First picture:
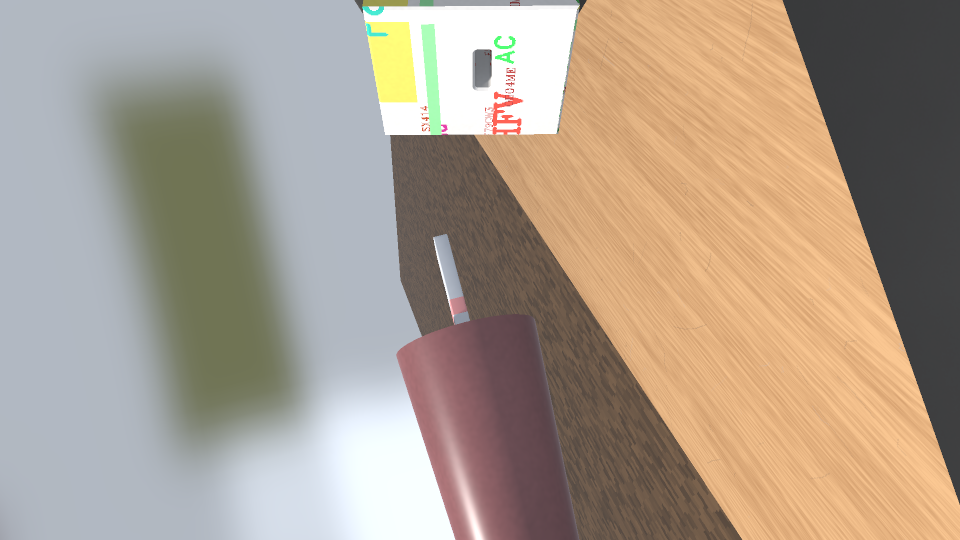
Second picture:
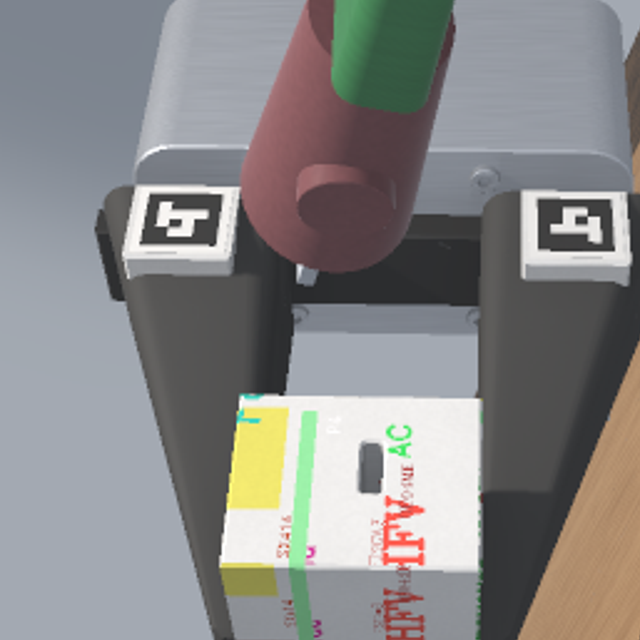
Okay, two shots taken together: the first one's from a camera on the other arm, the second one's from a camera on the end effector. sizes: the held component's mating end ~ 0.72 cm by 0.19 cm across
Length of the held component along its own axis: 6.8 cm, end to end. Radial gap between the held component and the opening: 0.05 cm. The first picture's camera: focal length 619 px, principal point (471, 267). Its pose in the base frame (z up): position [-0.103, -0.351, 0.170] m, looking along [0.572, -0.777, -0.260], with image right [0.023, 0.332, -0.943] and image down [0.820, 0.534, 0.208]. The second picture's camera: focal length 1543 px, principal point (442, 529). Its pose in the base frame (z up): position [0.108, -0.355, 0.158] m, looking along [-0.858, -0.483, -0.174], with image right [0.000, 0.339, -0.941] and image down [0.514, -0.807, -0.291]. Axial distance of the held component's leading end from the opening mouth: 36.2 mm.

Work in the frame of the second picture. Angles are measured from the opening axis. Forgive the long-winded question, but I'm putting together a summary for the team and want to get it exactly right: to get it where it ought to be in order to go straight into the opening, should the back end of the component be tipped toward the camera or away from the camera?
Away
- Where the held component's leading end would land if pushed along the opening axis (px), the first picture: (446, 60)
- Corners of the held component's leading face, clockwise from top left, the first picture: (432, 236), (447, 233), (449, 251), (436, 255)
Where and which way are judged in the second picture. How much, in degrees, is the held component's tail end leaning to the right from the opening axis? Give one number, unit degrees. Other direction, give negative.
13
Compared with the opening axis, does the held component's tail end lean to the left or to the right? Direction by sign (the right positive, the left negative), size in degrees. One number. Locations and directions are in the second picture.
13
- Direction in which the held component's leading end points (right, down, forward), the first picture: [-0.25, -0.92, 0.31]
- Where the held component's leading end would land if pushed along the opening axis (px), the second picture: (326, 453)
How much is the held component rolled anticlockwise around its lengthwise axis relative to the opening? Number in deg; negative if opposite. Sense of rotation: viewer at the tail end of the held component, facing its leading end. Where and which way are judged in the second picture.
2
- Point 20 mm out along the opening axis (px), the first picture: (485, 162)
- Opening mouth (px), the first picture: (483, 70)
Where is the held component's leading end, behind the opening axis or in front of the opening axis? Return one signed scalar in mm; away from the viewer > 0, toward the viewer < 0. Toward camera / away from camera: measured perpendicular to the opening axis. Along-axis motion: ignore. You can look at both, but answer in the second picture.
2.8
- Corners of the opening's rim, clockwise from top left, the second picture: (362, 441), (384, 442), (381, 492), (359, 491)
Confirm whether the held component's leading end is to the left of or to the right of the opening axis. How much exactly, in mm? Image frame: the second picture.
Left, 5.9 mm
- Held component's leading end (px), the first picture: (441, 244)
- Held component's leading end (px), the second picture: (306, 258)
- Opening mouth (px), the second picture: (372, 466)
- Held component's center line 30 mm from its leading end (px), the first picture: (499, 468)
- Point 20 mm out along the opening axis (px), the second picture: (366, 367)
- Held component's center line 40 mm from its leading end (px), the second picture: (379, 26)
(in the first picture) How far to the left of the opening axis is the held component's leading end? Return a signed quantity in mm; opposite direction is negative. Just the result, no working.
6.3
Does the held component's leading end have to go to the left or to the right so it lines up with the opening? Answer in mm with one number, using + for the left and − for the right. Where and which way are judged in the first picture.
-6.3
